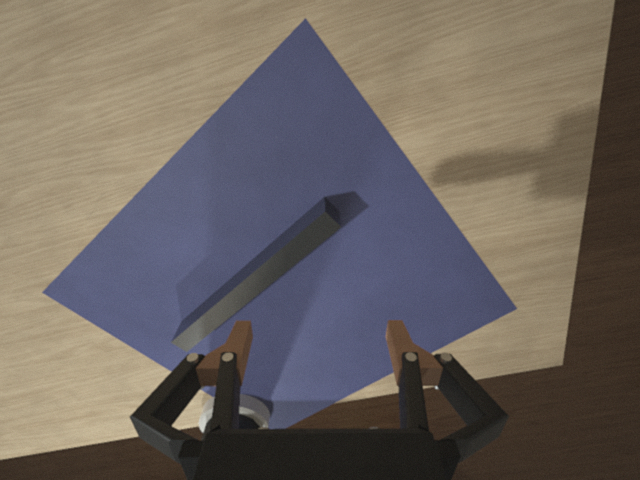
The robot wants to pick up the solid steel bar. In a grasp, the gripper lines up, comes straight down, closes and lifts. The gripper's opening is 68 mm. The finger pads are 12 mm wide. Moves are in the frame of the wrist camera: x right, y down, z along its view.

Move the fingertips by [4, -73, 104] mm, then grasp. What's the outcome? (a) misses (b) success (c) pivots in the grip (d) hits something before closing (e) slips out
e

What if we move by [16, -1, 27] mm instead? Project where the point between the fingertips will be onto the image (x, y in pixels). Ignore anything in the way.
[347, 315]

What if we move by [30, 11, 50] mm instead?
[366, 326]

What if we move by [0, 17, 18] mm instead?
[319, 351]

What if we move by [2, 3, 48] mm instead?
[323, 313]
